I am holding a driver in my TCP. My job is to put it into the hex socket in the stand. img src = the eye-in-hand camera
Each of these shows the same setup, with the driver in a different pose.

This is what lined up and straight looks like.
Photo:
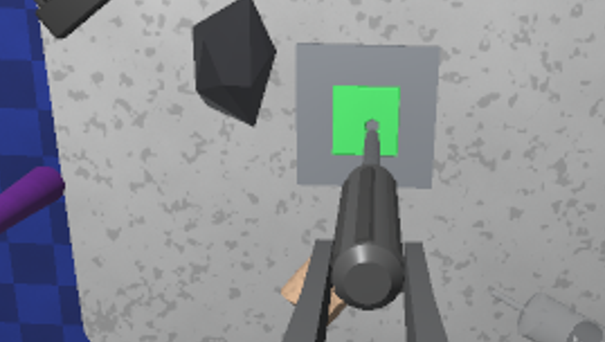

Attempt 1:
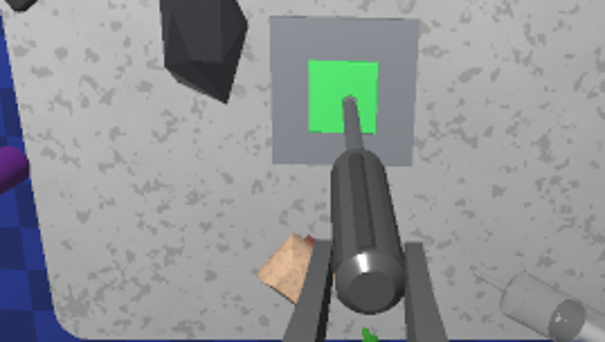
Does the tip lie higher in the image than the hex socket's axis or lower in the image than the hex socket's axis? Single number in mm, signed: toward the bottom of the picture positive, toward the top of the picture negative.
-1
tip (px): (349, 105)
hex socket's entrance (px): (350, 103)

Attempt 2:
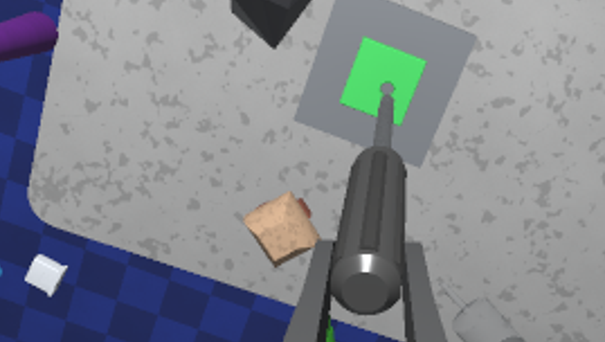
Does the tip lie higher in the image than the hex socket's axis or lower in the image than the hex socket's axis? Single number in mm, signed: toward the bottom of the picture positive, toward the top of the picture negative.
0
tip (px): (387, 100)
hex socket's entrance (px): (387, 89)

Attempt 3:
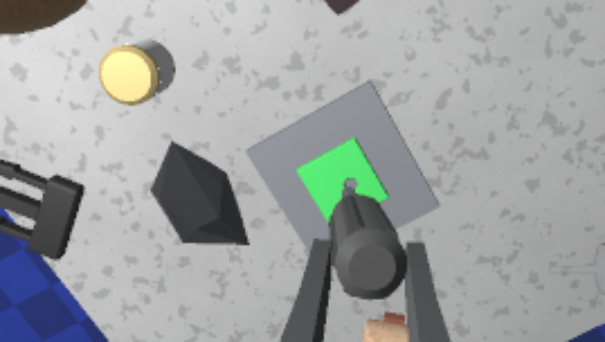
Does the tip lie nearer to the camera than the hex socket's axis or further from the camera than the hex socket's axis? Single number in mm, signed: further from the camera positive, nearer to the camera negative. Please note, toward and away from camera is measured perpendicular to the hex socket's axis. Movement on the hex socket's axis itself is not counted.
+2
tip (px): (348, 193)
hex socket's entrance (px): (351, 185)
